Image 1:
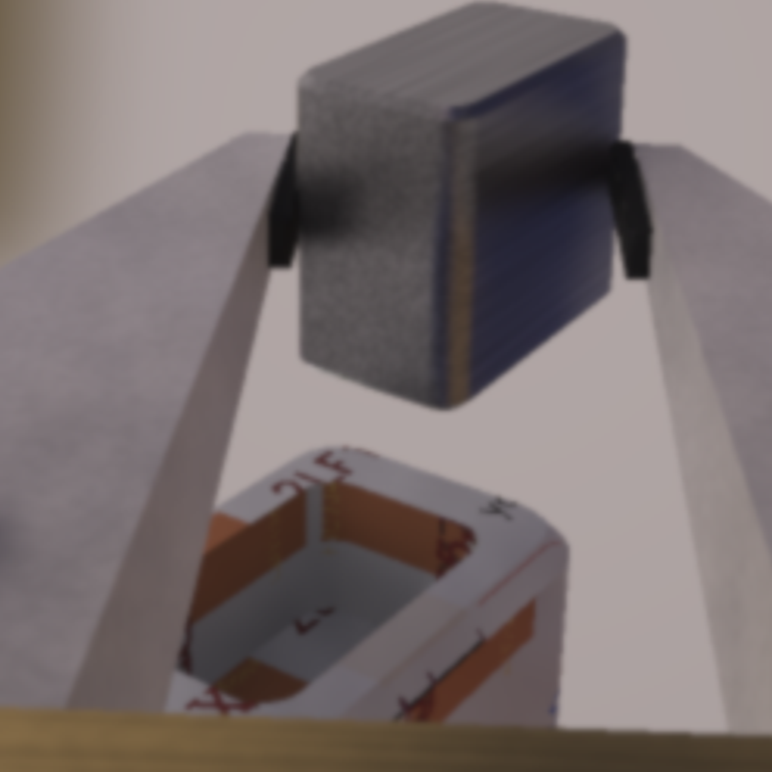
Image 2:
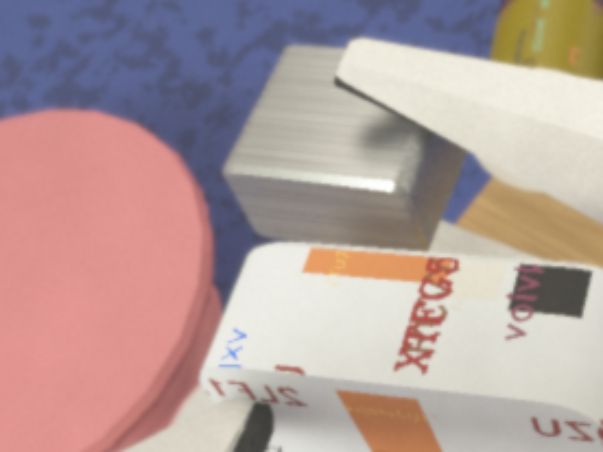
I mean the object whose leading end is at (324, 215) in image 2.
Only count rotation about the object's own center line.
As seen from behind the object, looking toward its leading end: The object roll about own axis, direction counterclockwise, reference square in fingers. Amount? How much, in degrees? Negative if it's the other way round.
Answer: -31

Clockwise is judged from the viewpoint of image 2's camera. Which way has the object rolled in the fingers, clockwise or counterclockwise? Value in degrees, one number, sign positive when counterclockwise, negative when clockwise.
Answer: 31

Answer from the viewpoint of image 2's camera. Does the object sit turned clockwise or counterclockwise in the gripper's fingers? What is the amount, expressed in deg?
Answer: 31 degrees counterclockwise

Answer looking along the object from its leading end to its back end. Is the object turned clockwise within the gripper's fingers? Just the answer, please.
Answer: No
